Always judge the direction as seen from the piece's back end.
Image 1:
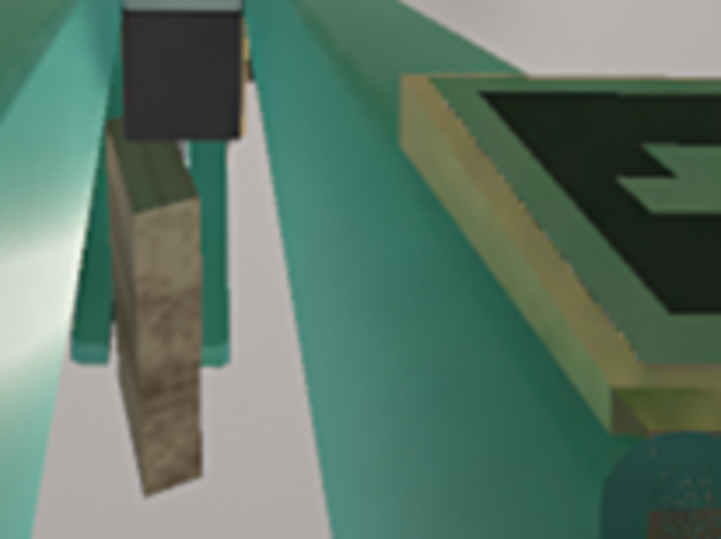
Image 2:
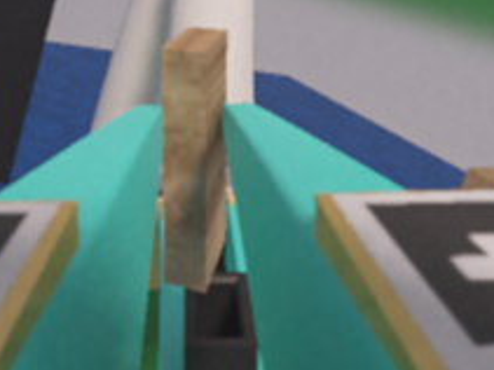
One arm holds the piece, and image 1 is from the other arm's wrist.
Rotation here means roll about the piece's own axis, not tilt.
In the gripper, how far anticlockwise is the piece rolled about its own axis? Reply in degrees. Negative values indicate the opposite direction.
-17.3
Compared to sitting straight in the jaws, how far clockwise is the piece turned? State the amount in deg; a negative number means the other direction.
+17.3
